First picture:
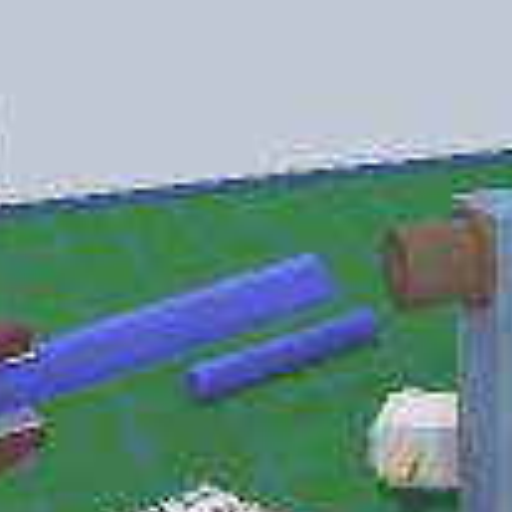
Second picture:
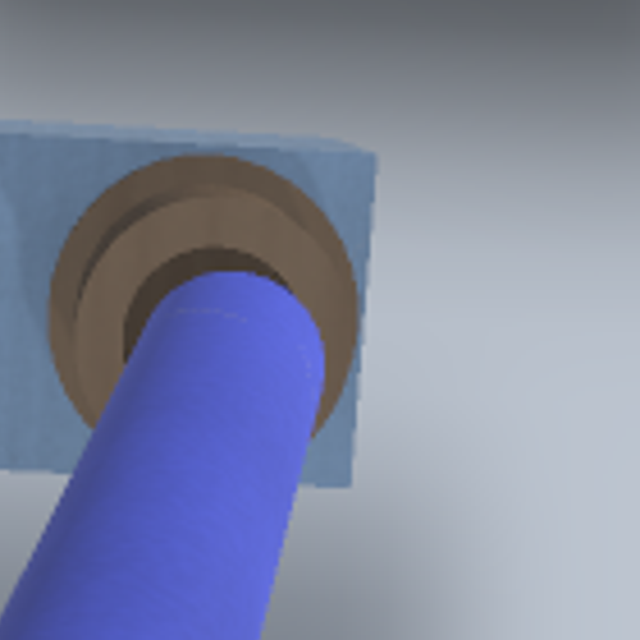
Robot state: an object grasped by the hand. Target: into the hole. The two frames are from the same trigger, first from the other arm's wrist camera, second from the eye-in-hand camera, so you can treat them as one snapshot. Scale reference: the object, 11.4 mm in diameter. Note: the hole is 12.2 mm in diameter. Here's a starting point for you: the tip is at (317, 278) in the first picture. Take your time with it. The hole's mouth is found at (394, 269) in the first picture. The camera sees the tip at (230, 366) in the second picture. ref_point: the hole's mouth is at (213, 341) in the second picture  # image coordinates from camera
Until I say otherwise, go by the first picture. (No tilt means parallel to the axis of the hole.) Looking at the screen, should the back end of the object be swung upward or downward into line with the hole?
upward
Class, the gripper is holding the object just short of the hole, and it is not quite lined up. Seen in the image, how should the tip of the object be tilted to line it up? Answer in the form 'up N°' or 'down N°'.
down 10°
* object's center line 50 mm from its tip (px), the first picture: (95, 352)
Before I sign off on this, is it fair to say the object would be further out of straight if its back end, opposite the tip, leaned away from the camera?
No
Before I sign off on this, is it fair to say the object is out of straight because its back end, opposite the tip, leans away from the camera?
No
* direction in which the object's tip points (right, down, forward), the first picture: [0.89, -0.29, 0.36]
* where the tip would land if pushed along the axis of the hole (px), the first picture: (394, 268)
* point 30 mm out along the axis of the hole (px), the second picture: (238, 395)
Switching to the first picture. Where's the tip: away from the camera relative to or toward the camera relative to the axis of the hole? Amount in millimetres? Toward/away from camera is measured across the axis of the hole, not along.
away, 0.2 mm
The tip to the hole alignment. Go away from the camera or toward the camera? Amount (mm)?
toward, 0.2 mm
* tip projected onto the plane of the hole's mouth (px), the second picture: (217, 337)
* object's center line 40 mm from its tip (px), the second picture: (150, 582)
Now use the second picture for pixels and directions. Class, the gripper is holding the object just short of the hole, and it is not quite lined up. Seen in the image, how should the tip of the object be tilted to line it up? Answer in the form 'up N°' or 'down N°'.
down 9°
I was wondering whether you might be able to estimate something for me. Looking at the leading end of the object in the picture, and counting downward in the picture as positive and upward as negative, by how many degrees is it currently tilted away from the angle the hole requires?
-9°
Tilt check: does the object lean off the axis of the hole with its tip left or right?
right
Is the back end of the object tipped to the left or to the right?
left
